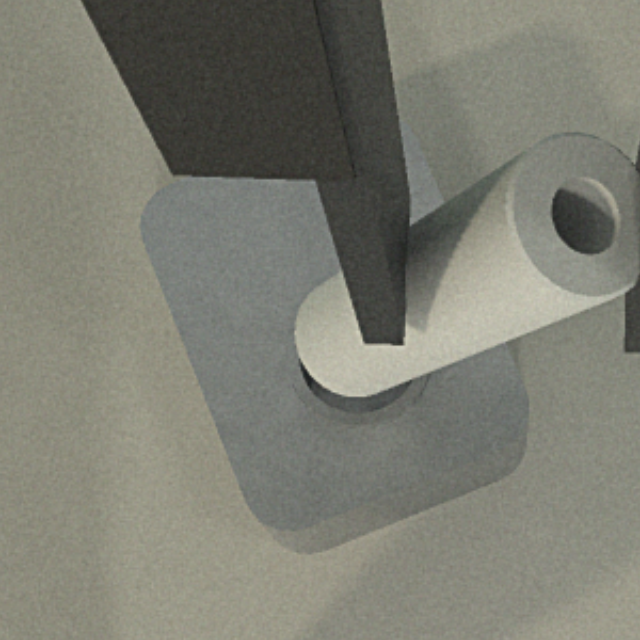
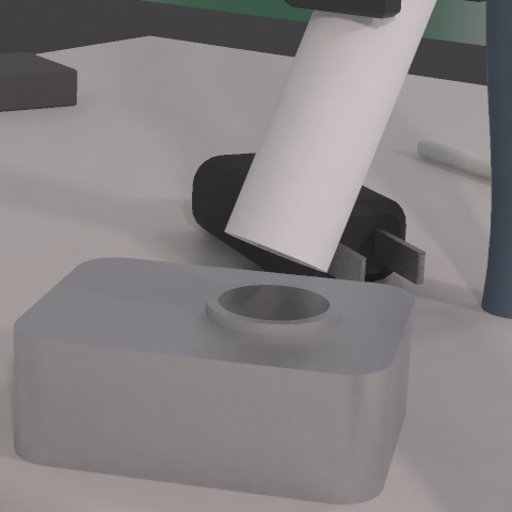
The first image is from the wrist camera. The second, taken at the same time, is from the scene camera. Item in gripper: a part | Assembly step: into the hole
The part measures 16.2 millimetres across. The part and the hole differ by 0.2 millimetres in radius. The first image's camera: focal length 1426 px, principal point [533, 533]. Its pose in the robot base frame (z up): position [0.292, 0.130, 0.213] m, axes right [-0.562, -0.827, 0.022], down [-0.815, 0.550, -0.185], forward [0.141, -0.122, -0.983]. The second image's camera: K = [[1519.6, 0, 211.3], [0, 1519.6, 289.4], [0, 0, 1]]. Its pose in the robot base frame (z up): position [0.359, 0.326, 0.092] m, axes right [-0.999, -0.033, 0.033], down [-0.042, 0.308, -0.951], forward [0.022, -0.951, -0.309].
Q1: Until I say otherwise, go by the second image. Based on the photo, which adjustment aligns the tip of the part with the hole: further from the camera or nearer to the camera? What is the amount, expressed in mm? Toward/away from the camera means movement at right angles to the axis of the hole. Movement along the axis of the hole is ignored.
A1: 0.0 mm
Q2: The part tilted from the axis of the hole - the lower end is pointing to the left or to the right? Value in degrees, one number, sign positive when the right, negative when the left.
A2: -19
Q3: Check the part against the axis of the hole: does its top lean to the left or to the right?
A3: right
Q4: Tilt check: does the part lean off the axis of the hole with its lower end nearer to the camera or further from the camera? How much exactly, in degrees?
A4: nearer, 19 degrees
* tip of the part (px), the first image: [353, 337]
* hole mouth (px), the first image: [359, 355]
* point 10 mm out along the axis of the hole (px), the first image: [351, 332]
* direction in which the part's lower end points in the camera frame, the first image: [-0.45, 0.05, 0.89]
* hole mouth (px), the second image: [273, 302]
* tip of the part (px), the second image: [275, 252]
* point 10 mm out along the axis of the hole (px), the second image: [276, 237]
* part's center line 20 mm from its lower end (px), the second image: [326, 126]
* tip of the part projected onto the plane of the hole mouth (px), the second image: [273, 301]
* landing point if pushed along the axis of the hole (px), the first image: [358, 354]
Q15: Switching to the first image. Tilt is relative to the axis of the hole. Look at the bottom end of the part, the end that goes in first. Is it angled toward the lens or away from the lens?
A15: away
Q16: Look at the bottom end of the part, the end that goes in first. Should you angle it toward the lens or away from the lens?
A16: toward
